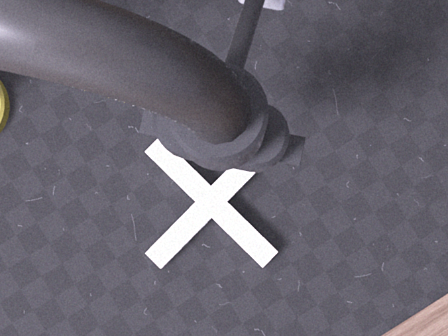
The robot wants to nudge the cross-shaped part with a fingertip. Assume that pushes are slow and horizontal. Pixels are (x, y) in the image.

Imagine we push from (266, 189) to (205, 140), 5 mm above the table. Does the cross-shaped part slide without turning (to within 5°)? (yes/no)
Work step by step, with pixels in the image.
In the image, it goes mostly left.
The center of mass is at (211, 202).
The push's line passes above the center of mass.
Pushing left, above the center of mass, turns it counterclockwise.
Answer: no
